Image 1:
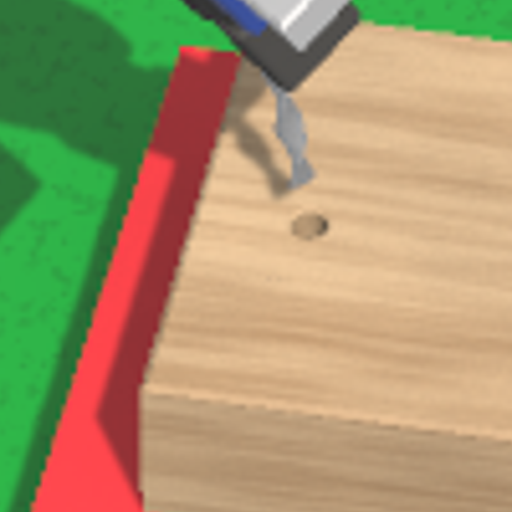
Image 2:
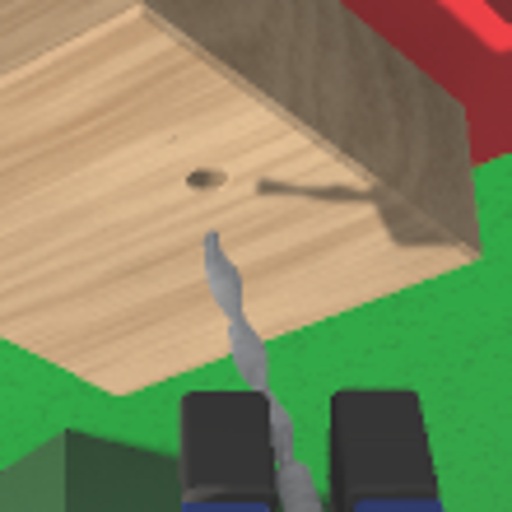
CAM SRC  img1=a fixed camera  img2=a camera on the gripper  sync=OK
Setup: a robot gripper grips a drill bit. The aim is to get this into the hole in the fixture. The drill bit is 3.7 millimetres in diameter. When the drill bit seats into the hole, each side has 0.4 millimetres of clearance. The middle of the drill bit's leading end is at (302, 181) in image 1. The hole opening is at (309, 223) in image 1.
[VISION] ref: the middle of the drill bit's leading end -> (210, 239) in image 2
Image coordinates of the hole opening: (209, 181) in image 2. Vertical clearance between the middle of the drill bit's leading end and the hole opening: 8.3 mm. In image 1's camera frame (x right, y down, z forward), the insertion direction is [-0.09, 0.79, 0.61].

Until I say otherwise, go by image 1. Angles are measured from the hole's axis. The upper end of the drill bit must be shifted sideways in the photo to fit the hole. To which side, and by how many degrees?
Right, 11°
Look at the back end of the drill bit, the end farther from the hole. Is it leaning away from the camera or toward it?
Away
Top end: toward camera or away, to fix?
toward
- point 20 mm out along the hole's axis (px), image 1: (309, 109)
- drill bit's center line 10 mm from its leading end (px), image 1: (286, 116)
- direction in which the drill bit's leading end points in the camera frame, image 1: [0.12, 0.87, 0.49]
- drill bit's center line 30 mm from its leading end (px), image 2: (292, 477)
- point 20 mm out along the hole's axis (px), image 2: (213, 338)
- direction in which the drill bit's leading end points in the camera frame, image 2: [-0.27, -0.80, 0.54]
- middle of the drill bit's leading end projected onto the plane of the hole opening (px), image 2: (208, 176)
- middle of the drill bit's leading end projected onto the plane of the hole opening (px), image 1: (302, 227)
